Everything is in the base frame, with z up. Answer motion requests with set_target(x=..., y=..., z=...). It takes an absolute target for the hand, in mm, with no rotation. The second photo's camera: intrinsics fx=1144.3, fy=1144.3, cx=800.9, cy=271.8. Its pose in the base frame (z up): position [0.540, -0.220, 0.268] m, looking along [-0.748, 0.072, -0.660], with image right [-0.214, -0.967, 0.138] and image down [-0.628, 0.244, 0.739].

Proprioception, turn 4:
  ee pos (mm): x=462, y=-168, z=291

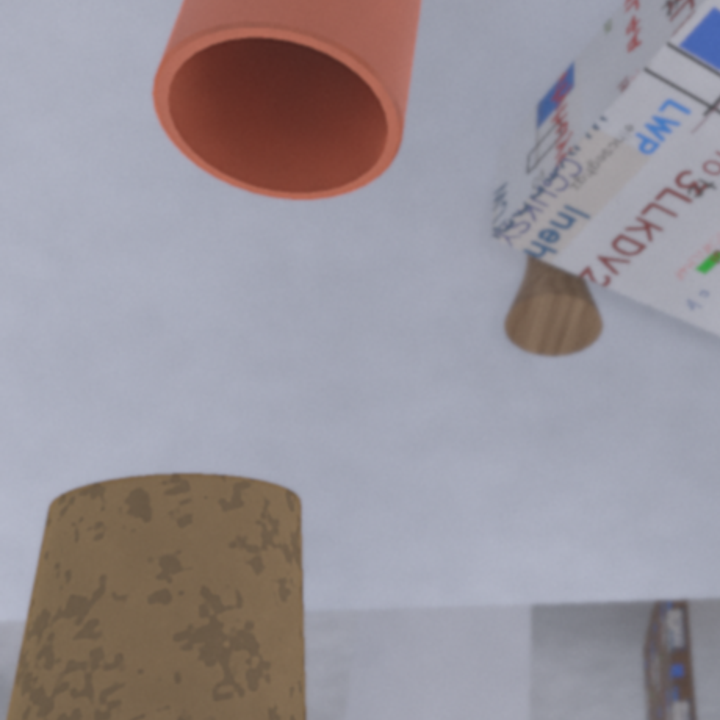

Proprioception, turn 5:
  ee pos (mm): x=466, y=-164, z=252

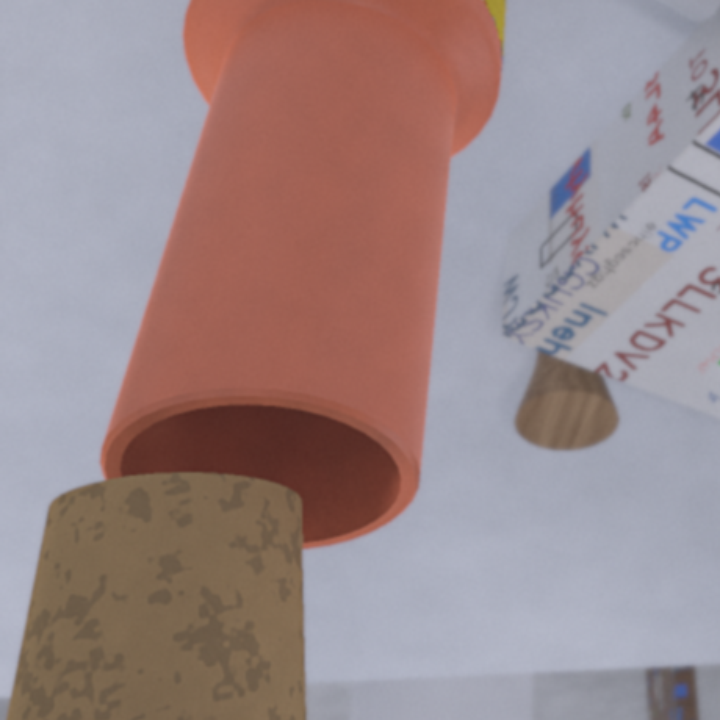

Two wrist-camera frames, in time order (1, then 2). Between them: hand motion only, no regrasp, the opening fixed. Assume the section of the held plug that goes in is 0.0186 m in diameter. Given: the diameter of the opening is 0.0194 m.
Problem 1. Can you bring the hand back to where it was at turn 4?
set_target(x=462, y=-168, z=291)
